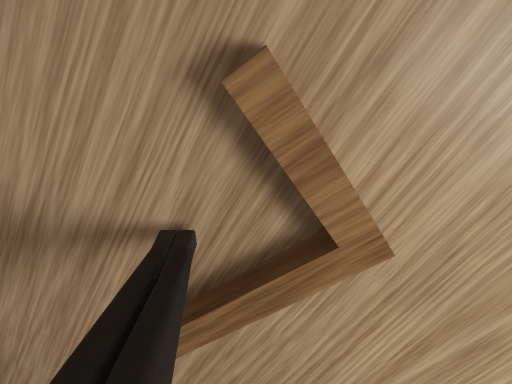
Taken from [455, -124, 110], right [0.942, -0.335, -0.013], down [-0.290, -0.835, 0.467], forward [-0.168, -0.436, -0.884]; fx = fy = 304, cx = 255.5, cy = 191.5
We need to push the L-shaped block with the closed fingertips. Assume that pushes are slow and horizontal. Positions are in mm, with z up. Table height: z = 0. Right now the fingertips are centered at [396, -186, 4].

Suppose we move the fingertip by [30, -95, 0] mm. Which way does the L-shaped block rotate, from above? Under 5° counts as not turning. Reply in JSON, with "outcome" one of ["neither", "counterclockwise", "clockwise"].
{"outcome": "counterclockwise"}

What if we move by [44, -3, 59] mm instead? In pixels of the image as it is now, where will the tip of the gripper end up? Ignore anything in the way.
[292, 345]

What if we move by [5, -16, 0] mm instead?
[204, 262]

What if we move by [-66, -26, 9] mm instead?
[73, 327]

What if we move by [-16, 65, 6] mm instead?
[41, 109]
